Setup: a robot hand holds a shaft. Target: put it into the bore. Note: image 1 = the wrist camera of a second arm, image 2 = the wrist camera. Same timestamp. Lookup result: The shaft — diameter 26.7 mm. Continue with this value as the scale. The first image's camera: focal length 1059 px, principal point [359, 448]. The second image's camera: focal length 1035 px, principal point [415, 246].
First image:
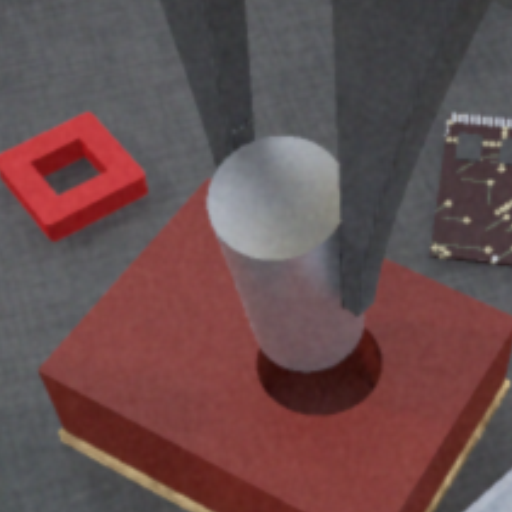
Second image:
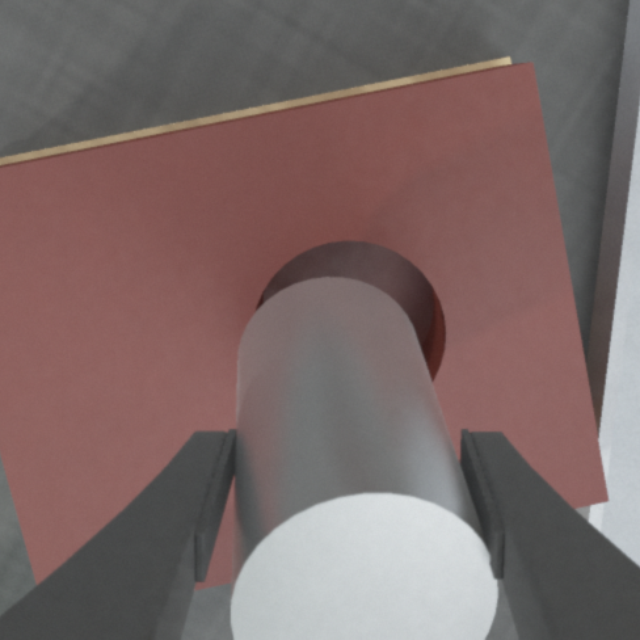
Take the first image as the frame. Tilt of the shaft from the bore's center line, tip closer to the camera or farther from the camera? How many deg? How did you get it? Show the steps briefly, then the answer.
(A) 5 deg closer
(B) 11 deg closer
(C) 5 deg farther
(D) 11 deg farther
If it were straight, the shaft would be seen about 37° from end-on
It's seen about 26° from end-on
Its tail end leans 37 - 26 = 11° closer to the camera, so its tip points farther from the camera
So: D

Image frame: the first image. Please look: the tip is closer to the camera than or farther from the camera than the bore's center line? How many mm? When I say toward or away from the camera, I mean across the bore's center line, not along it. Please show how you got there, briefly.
The first image: tip at [308, 319], bore at [319, 362]
The second image: tip at [329, 360], bore at [349, 336]
Let g be the gap along the axis, d the offset away from the first image's camera, and s the offset to the right in the first image
s ≈ -2.1 mm
In the first image it looks 10.2 mm out along the axis: 0.57 g + 0.82 d + 0.01 s = 10.2
In the second image it looks 3.5 mm out along the axis: 0.24 g - 0.7 d - 0.67 s = 3.5
Solving: g = 14.9 mm, d = 2.1 mm
So: farther, 2.1 mm

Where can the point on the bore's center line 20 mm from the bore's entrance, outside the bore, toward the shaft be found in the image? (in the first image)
[317, 312]

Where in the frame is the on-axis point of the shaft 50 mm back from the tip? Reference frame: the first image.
[280, 207]

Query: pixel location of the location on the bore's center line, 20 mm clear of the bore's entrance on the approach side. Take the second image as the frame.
[350, 370]

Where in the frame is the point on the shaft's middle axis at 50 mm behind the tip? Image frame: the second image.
[362, 582]

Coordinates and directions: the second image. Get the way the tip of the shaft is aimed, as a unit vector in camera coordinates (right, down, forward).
[-0.15, -0.36, 0.92]

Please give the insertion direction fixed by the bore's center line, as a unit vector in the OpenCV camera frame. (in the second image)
[-0.07, -0.16, 0.99]

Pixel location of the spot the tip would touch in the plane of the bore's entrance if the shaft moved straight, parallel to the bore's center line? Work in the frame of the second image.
[330, 336]

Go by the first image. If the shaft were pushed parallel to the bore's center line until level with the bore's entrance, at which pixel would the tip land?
[310, 355]
